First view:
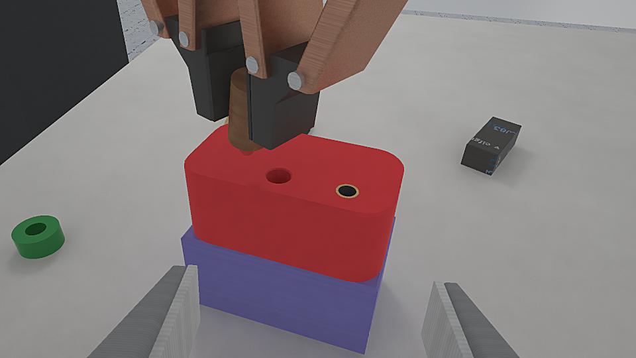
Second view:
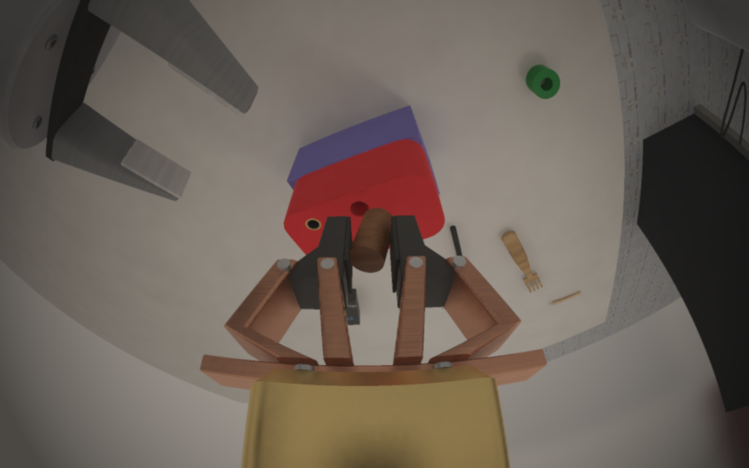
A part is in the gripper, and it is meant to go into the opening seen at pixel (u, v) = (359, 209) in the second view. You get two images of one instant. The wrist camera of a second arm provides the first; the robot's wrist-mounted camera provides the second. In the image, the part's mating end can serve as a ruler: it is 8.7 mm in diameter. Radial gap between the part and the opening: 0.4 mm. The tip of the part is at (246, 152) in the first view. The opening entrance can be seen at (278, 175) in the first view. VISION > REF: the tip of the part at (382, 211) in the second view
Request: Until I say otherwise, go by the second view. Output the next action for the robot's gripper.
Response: Tilt the part's rear end 13° to the right and 4° away from the viewer, pivoting on its tip. Move the part 0.0109 m to the left and 0.0056 m away from the viewer. Then guide it straight in.
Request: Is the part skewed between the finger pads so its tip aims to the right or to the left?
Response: right
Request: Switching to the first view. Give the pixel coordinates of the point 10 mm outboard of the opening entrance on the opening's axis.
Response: (278, 152)
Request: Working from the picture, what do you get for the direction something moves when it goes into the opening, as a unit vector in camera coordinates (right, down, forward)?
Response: [-0.05, 0.81, 0.58]
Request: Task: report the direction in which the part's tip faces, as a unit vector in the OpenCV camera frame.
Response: [-0.18, 0.67, 0.72]
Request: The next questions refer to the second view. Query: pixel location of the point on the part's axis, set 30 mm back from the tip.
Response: (366, 257)
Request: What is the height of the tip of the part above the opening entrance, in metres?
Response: 0.0079 m
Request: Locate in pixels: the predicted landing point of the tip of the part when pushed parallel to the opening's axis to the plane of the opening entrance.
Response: (381, 200)
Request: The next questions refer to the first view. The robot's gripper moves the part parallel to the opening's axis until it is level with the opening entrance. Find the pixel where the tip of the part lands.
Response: (247, 169)
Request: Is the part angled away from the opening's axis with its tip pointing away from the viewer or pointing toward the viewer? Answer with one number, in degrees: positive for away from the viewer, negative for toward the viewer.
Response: 12
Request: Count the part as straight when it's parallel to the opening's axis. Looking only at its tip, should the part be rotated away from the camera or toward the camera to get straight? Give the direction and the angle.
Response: Toward the camera, 12°
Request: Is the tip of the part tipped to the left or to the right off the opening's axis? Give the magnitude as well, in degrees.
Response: left, 6°
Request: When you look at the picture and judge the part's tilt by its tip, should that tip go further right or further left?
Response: The tip should go further right.
